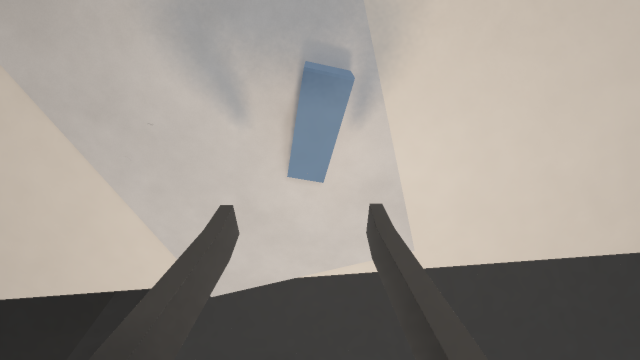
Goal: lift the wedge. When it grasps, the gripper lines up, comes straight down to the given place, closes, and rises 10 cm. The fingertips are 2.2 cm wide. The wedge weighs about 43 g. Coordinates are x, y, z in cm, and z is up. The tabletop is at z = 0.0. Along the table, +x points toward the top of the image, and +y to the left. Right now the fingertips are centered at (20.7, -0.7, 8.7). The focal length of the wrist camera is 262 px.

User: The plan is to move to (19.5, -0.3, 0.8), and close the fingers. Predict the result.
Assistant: It slips out of the fingers as they lift.

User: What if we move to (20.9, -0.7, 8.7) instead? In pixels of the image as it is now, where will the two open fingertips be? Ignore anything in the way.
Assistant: (235, 216) and (368, 215)

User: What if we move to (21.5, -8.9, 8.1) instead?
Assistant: (378, 201) and (508, 200)
